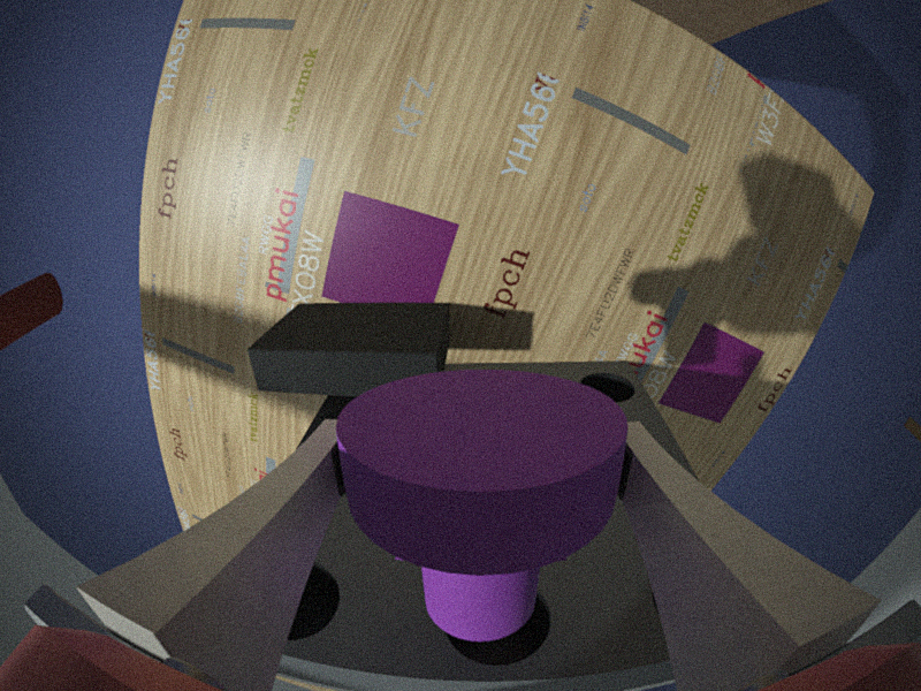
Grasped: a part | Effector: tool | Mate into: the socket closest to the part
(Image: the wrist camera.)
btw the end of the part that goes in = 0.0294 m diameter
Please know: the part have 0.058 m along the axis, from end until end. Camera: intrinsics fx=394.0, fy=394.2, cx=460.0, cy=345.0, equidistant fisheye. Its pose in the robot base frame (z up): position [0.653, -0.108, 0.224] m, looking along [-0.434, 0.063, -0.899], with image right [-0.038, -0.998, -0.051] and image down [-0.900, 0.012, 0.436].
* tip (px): [480, 601]
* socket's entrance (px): [497, 618]
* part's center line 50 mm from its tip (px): [481, 444]
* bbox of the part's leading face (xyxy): [428, 567, 531, 640]
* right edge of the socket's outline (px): [551, 617]
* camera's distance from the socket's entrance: 13.3 cm
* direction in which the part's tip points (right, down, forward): [0.02, 0.97, 0.22]
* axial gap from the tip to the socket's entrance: 18.7 mm
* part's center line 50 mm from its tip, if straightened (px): [479, 477]
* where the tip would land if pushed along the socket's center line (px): [480, 626]
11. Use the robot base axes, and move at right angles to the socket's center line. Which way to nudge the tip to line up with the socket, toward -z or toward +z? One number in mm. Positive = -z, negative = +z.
3.2
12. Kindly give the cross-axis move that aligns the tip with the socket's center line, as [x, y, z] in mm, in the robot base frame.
[0.0, -5.3, -3.2]
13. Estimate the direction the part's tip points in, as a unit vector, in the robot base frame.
[-0.98, 0.01, 0.22]
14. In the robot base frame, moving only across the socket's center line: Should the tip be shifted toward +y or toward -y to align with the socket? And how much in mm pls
-y, 5.3 mm
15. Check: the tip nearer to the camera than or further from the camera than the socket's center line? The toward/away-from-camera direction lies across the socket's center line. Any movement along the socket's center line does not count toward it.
nearer
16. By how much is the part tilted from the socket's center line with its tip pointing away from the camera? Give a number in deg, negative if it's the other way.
-12.8
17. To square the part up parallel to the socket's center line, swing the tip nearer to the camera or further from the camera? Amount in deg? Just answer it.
further, 12.8 degrees
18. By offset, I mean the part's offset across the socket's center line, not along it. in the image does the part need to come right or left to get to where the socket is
right
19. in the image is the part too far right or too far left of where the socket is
too far left
